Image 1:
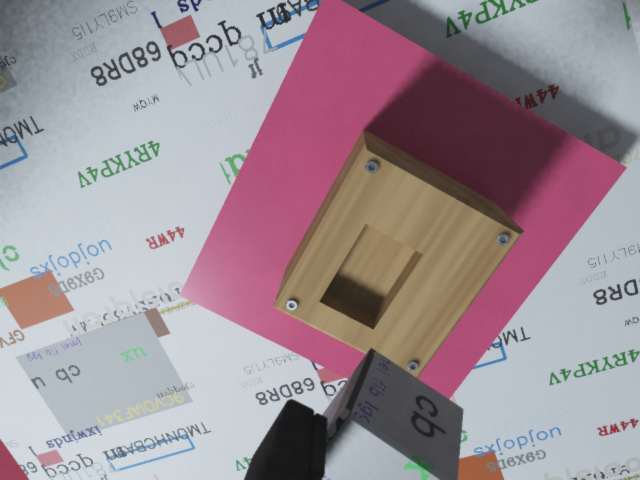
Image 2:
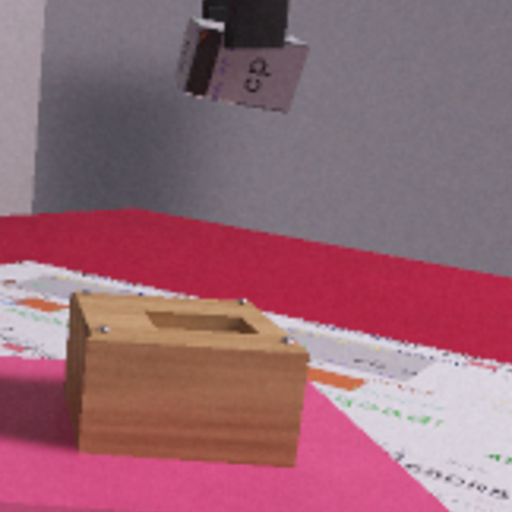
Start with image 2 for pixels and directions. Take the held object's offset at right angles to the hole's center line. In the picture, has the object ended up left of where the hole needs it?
No
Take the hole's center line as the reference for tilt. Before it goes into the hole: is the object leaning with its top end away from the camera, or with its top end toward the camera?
toward
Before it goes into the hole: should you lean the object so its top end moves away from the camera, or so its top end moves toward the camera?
away
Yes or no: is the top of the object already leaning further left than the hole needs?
no
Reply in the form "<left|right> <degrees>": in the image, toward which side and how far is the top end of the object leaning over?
right 10
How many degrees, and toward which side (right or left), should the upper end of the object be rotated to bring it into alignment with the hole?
10° to the left
